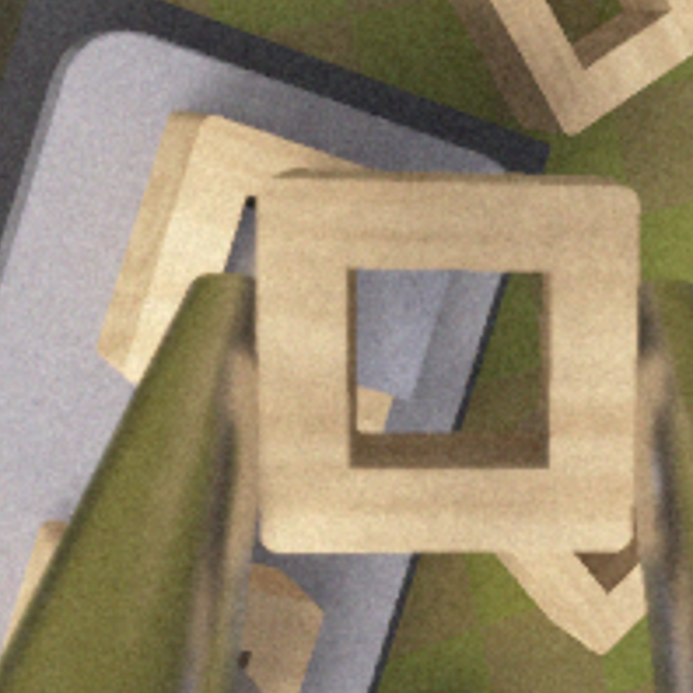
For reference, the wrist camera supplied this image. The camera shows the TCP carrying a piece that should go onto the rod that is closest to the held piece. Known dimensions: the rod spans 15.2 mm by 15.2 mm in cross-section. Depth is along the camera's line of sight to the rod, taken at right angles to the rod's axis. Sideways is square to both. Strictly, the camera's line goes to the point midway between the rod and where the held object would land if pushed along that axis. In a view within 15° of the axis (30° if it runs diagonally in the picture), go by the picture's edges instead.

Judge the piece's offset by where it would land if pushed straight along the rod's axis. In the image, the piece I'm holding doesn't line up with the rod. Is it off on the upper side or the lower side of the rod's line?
upper
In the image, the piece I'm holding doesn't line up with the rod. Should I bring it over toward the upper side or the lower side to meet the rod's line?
lower
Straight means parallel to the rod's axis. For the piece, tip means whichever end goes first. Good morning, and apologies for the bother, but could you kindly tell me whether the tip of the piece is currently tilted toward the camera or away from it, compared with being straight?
Away
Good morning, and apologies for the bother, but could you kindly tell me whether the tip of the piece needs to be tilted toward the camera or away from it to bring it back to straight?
Toward
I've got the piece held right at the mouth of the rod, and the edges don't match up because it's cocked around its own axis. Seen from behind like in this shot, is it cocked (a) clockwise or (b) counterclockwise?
b
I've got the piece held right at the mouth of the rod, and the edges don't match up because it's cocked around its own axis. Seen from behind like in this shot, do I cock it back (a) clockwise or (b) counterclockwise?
a
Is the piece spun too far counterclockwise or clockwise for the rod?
Counterclockwise
